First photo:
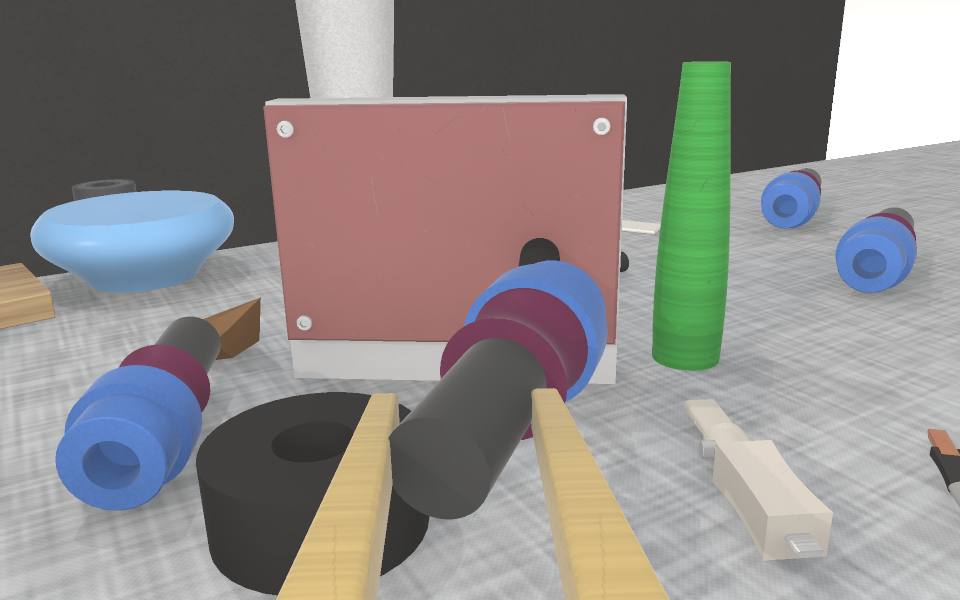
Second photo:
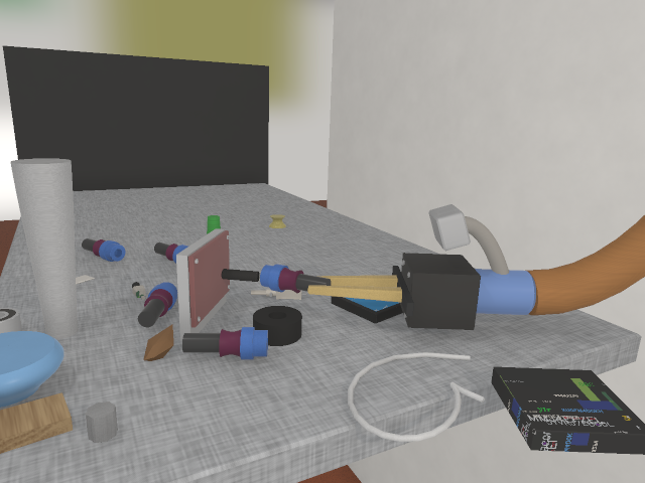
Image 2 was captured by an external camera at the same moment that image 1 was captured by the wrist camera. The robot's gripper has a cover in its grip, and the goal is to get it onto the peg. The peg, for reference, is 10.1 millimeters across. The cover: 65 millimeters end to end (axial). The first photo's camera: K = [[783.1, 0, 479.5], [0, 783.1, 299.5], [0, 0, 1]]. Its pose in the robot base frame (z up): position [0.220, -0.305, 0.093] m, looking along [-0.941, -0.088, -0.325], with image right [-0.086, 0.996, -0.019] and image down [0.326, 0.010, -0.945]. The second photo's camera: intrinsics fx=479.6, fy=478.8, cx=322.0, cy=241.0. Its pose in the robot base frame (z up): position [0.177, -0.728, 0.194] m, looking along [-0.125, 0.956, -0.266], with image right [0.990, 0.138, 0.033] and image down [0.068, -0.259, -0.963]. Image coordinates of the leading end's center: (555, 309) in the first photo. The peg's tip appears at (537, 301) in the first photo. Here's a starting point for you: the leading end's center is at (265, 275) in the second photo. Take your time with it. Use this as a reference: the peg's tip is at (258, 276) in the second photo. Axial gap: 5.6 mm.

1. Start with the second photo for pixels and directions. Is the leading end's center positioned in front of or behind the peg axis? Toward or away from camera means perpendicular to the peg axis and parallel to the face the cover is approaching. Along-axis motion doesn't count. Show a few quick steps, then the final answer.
The second photo: leading end at (265, 275), peg at (258, 276)
The first photo: leading end at (555, 309), peg at (537, 301)
Let g be the gap along the axis, d the offset away from the second photo's camera, and s the offset downward in the second photo
s ≈ -1.6 mm
In the second photo it looks 6.2 mm out along the axis: 0.97 g + 0.25 d = 6.2
In the first photo it looks 3.8 mm across the axis (right is positive): 0.95 d - 0.3 s = 3.8
Solving: g = 5.5 mm, d = 3.5 mm
Final answer: Behind

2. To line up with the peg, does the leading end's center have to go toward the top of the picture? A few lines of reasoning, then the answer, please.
Leading end at (265, 275), peg at (258, 276)
Gap along the axis ≈ 5.6 mm
Pushed straight on, it lands at (259, 275)
Its miss has a component of 1.6 px toward the top of the picture
Scale that way ≈ 1.04 px/mm
Offset = 1.6 / 1.04 = 1.5 mm
Final answer: No

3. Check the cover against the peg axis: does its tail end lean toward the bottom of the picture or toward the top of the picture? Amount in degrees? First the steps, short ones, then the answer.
Leading end at (265, 275)
50 mm back along its center line: (312, 284)
If it were straight, that would be at (316, 279)
The difference has a component of 4.7 px toward the bottom of the picture
At about 1.07 px/mm, that's 4.7 / 1.07 = 4.4 mm
Its tail end leans asin(4.4 / 50) = 5° that way, so its leading end points toward the top of the picture
Final answer: 5 degrees down

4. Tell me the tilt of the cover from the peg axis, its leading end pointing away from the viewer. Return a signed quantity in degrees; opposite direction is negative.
+13

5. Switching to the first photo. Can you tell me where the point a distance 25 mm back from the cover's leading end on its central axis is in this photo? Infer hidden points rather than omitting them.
(521, 355)

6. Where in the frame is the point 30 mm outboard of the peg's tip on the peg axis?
(534, 356)

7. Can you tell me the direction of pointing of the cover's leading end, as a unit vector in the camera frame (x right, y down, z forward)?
[0.33, -0.32, 0.89]

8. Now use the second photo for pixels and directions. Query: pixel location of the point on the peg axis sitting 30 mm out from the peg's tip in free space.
(289, 279)

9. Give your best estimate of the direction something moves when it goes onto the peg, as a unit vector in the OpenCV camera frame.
[-0.99, -0.07, 0.12]

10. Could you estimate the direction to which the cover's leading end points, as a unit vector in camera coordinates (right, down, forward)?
[-0.92, -0.13, 0.36]

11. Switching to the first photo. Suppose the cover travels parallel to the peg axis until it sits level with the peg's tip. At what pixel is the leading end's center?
(555, 300)
